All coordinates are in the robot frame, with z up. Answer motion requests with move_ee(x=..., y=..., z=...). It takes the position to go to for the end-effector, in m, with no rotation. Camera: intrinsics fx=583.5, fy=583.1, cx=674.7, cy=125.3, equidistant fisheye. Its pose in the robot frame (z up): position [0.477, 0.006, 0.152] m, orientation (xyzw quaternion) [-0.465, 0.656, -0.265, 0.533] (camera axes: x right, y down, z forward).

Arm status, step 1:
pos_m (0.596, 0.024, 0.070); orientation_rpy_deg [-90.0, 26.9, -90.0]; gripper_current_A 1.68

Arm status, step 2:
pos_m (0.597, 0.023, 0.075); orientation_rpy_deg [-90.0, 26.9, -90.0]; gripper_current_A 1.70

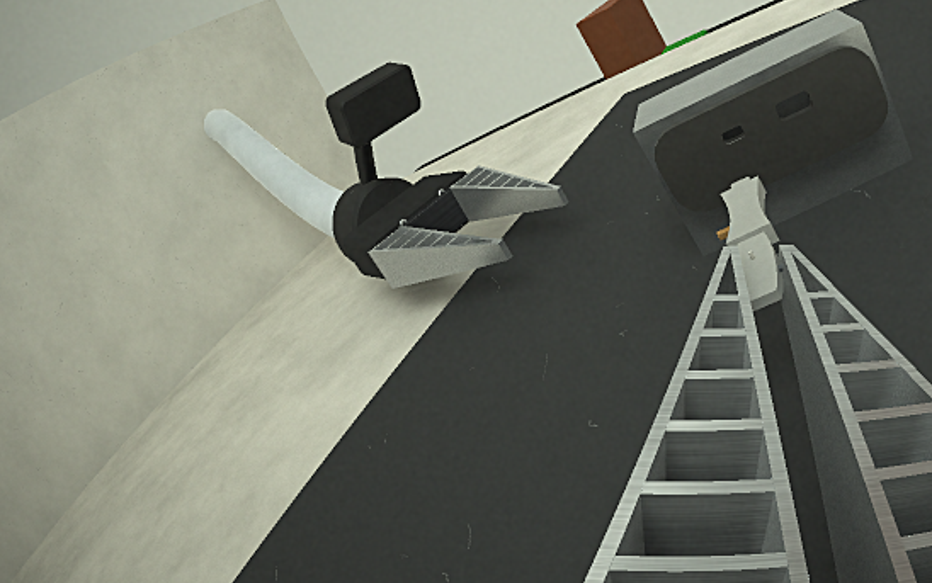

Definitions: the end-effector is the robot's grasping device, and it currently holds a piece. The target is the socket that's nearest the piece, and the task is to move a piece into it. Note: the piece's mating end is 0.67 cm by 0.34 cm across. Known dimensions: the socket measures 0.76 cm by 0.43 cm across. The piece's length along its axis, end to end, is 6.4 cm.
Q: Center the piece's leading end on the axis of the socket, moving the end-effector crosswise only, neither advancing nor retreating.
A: move_ee(x=0.597, y=0.020, z=0.082)
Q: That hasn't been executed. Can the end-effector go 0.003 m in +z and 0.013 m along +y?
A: move_ee(x=0.597, y=0.036, z=0.078)
